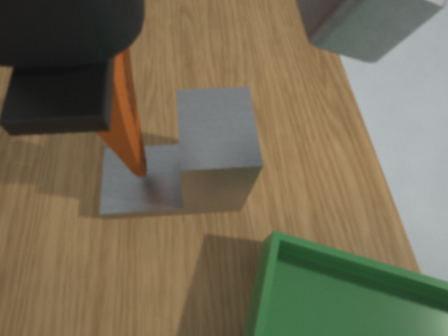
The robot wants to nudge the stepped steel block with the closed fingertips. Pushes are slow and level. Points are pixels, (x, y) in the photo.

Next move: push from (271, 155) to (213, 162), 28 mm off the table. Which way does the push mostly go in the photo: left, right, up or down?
left

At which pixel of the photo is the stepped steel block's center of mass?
(197, 163)

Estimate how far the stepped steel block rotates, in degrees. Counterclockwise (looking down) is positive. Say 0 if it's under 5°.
0
